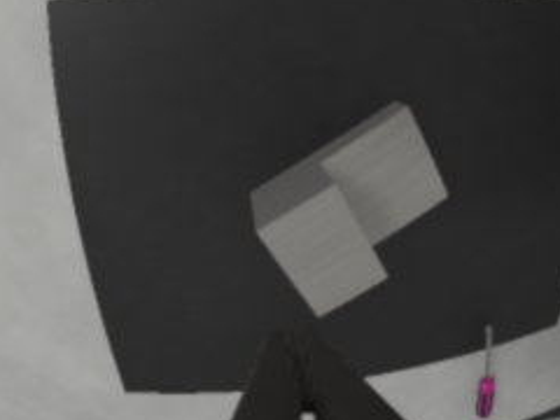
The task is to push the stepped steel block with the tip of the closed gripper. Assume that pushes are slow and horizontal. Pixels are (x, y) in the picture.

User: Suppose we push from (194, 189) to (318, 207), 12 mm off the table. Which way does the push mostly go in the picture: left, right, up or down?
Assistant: right

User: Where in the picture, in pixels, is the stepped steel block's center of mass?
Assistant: (339, 214)

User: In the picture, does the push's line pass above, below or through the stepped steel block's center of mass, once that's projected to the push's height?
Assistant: Through it

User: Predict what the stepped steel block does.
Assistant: It slides along with almost no turn.
